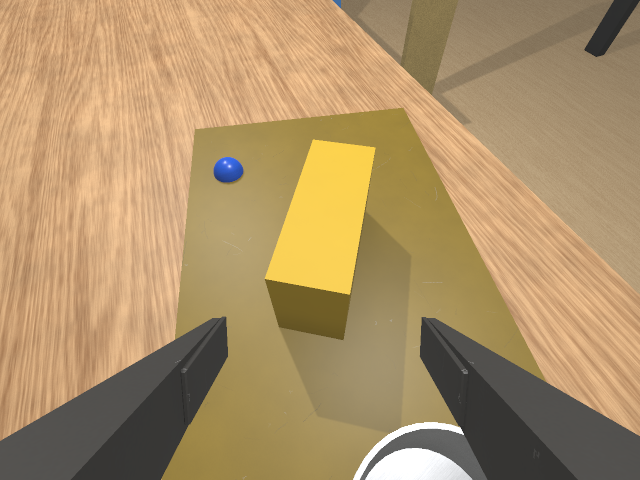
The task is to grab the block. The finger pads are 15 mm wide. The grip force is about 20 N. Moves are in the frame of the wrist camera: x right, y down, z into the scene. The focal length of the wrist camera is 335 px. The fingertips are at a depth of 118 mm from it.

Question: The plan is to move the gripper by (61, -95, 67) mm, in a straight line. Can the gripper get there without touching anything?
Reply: Yes.
